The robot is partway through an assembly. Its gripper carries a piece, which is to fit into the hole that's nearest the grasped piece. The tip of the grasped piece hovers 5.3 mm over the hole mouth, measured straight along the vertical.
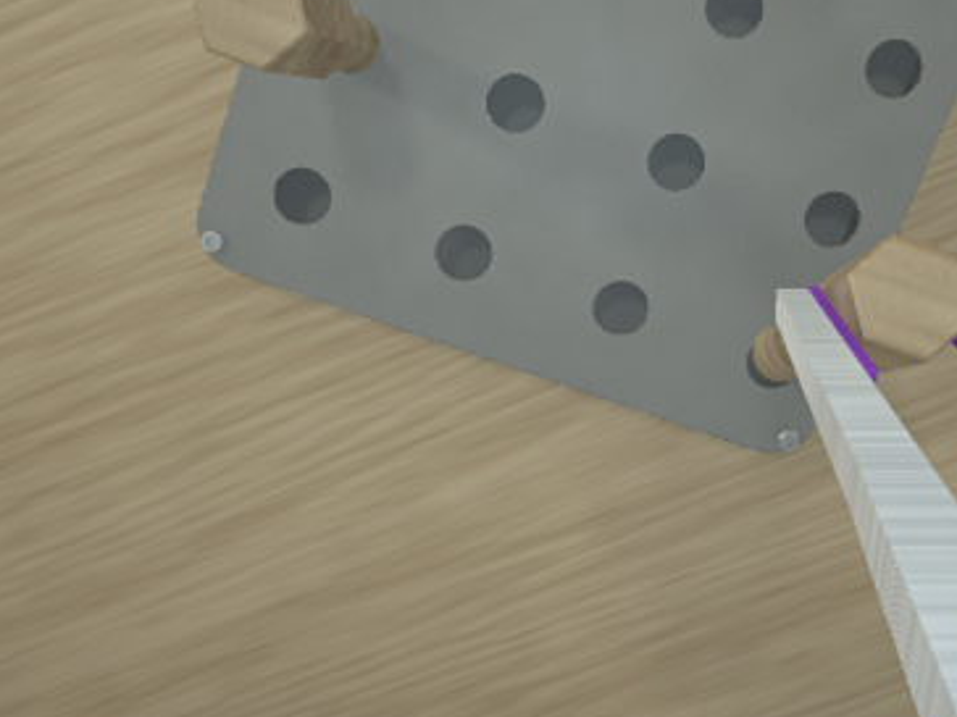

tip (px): (780, 353)
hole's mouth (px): (774, 362)
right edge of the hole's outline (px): (801, 362)
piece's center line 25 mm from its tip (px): (809, 340)
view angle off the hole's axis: 21 degrees
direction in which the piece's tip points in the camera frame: [0.00, 0.22, 0.98]
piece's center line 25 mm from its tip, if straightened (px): (811, 388)
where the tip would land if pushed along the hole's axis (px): (775, 347)
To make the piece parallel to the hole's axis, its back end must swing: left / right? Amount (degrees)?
1 degree right
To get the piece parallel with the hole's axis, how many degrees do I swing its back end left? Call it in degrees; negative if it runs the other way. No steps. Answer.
-1
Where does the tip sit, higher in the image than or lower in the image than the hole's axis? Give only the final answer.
higher
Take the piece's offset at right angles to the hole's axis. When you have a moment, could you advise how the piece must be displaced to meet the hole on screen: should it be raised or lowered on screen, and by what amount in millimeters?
Lowered, 3.7 mm
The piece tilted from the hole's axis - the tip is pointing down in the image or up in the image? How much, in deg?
22 degrees down
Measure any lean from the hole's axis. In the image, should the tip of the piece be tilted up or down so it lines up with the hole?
up
